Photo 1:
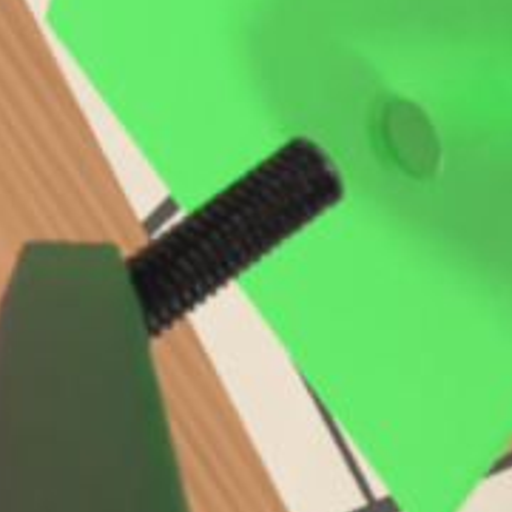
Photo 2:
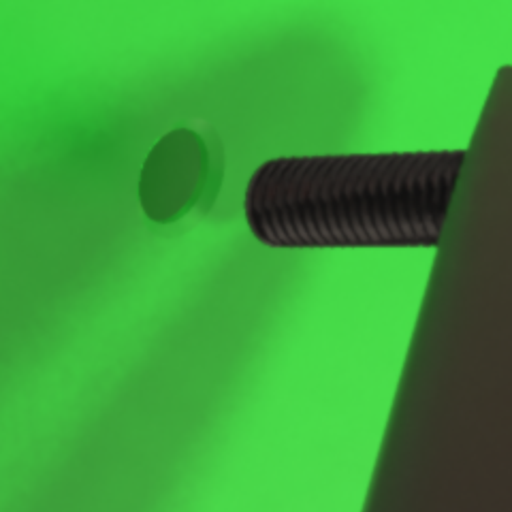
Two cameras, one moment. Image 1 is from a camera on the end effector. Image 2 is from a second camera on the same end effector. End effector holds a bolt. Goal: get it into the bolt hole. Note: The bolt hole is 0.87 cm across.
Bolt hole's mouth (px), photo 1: (403, 141)
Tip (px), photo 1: (318, 168)
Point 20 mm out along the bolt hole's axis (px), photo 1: (244, 210)
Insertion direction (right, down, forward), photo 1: [0.81, -0.29, 0.50]
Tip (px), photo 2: (275, 202)
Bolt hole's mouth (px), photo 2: (182, 178)
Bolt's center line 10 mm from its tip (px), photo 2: (358, 200)
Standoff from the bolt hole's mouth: 10 mm
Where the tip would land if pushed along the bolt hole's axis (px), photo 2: (190, 177)
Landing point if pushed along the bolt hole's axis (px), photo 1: (397, 134)

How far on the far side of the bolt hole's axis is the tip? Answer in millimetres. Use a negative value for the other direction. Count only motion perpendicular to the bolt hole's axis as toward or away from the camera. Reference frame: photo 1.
0

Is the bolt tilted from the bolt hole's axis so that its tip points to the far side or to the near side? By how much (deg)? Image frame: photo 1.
Near side, 9°

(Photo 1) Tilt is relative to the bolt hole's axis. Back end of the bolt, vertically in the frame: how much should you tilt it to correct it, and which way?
12°, up

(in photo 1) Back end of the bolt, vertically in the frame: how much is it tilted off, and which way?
12°, down

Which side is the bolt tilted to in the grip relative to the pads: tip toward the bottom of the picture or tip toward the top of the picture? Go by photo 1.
Up
